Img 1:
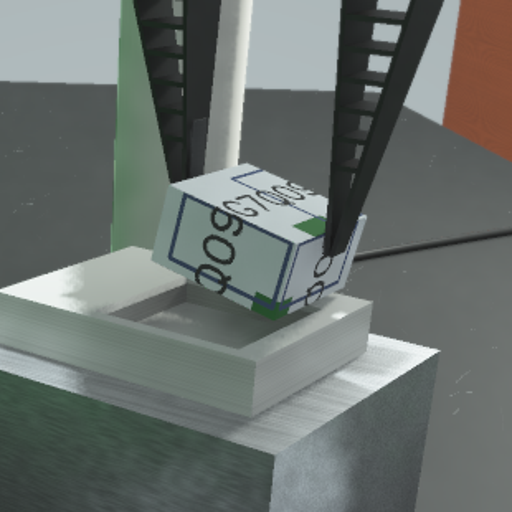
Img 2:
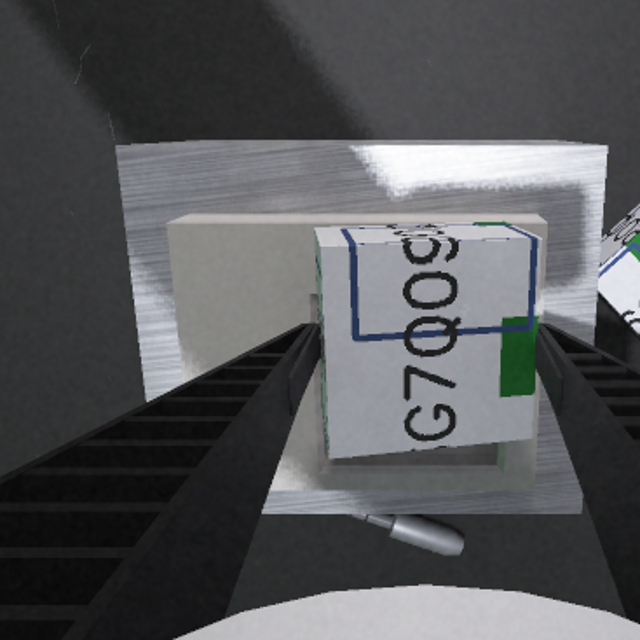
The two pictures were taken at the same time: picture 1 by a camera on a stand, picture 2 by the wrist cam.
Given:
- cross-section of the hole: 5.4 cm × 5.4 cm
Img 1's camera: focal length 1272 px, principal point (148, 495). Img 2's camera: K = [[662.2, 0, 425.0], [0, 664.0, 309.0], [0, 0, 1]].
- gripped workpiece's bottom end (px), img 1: (249, 274)
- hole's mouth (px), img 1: (210, 309)
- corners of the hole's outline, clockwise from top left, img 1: (101, 310), (187, 278), (315, 308), (236, 346)
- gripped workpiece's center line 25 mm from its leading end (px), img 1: (267, 209)
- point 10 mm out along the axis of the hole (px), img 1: (212, 281)
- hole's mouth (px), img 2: (410, 387)
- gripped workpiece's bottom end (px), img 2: (412, 317)
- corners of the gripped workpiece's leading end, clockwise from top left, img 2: (313, 227), (504, 221), (498, 396), (322, 411)
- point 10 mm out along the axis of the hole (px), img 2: (409, 400)
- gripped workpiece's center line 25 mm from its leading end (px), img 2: (431, 345)
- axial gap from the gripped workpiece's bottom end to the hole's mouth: 7.8 mm
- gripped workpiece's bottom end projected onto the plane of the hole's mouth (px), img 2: (413, 310)
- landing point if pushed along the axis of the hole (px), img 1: (247, 295)

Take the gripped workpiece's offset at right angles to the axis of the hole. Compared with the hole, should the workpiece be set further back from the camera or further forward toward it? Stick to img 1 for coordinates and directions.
Further forward

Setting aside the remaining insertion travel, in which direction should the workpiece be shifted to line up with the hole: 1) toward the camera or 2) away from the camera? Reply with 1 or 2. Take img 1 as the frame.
1

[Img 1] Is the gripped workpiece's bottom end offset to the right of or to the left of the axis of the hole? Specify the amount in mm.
right, 12.7 mm

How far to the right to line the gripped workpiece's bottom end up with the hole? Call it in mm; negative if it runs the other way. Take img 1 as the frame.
-12.7

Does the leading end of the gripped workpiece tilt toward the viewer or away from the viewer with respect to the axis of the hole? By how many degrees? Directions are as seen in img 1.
away, 6°

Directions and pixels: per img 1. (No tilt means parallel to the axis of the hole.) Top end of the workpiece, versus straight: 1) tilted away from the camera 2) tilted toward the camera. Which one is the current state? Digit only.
2

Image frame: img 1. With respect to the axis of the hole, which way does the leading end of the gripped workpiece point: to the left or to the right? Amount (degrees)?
left, 10°

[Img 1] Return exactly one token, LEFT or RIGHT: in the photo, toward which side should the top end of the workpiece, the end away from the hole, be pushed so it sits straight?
LEFT
